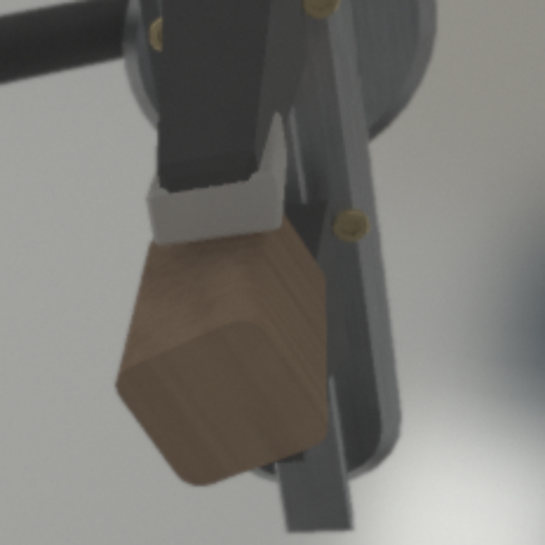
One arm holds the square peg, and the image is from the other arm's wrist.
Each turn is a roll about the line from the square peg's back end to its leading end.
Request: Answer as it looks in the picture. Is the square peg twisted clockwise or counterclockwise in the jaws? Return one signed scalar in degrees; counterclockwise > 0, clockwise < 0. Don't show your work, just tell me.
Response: +21.1

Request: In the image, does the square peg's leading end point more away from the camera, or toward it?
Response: Toward

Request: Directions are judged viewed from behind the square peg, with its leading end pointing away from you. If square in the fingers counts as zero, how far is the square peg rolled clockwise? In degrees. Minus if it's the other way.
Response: +21.1
